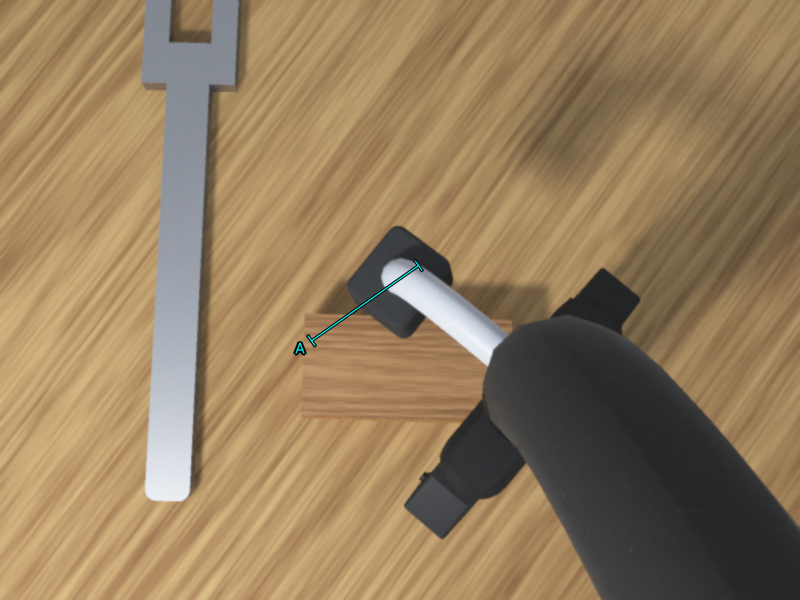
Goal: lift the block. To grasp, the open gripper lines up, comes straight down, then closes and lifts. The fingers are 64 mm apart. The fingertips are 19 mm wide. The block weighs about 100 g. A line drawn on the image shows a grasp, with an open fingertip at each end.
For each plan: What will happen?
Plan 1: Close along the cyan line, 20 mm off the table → A finger hits the block on the way in.
